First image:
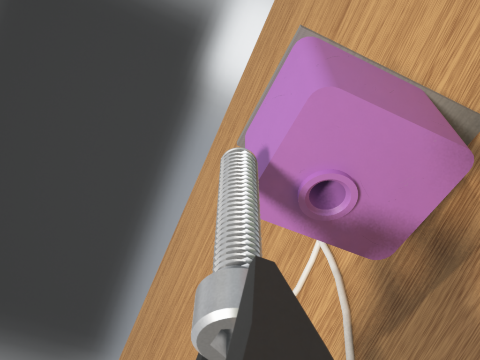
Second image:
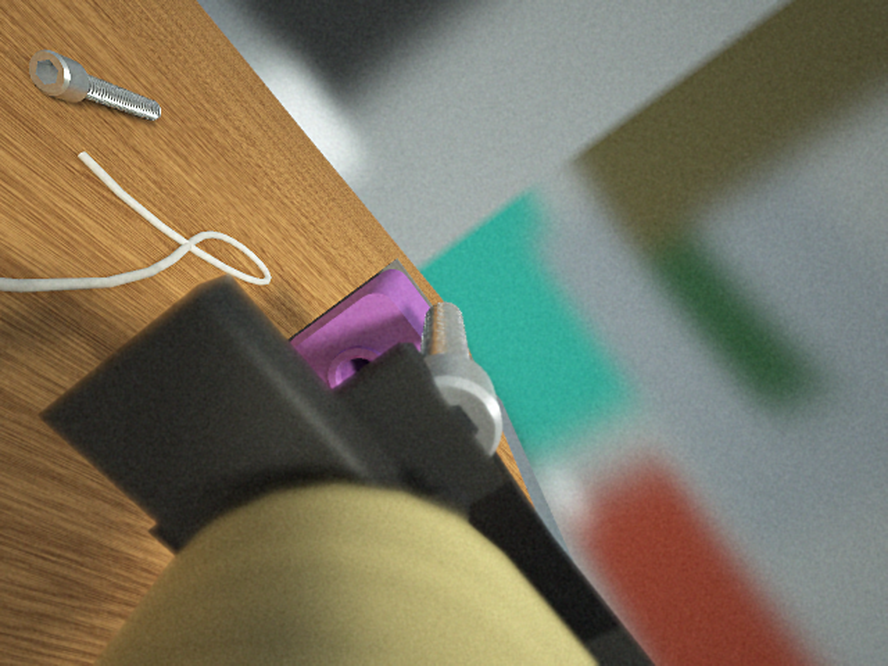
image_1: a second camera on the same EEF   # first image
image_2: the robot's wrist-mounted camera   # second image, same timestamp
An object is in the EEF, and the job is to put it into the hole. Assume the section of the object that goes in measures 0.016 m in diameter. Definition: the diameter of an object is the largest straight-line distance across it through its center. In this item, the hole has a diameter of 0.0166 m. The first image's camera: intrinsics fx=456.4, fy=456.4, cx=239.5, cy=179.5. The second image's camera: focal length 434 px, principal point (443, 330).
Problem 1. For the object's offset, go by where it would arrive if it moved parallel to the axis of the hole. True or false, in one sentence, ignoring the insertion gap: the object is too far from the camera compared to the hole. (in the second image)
False, it is not too far from the camera.
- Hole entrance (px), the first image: (328, 198)
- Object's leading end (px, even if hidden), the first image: (238, 162)
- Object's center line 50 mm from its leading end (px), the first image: (238, 243)
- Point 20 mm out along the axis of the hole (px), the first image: (335, 227)
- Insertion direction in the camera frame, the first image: [0.00, -0.57, 0.82]
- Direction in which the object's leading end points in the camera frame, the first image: [0.00, -0.57, 0.82]
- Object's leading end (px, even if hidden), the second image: (443, 320)
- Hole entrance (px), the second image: (359, 377)
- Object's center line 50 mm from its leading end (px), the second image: (444, 365)
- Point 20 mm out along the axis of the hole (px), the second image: (349, 398)
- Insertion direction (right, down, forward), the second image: [0.00, -0.30, 0.96]
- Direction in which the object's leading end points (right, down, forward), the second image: [0.00, -0.29, 0.96]
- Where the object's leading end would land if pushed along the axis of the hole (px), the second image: (443, 319)
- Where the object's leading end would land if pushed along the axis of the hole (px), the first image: (238, 162)
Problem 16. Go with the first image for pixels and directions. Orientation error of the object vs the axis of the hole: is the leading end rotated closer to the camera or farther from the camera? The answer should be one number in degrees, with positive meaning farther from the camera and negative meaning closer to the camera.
0
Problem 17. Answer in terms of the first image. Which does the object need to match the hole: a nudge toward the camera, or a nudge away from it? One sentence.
It needs a nudge away from the camera.
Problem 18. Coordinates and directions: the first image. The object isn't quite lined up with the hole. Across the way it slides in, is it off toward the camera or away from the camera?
toward
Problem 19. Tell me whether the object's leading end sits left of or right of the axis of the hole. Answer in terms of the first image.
Left
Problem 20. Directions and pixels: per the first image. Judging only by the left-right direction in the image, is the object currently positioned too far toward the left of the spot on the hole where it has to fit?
Yes
